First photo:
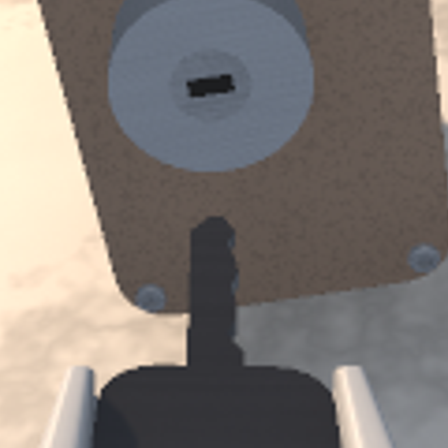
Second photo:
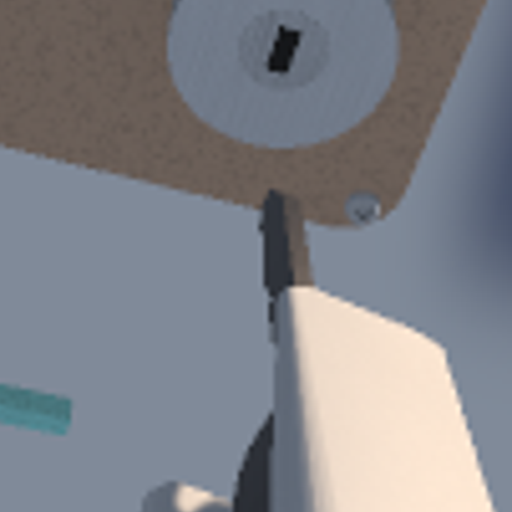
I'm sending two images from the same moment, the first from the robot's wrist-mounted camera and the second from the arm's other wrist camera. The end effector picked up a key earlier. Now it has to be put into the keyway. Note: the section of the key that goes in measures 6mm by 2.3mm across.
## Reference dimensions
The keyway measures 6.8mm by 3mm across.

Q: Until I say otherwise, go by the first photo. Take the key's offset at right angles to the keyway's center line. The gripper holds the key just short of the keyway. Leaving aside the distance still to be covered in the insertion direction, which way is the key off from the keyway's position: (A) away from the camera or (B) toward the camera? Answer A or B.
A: A
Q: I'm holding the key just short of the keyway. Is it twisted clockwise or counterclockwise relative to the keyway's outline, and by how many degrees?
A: Clockwise, 11 degrees.
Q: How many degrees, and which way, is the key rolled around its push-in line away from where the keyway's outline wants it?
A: 11° clockwise.
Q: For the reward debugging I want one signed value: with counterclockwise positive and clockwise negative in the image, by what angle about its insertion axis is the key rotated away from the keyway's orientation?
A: -11°
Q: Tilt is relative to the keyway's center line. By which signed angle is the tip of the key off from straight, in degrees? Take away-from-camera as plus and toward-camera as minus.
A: +5°
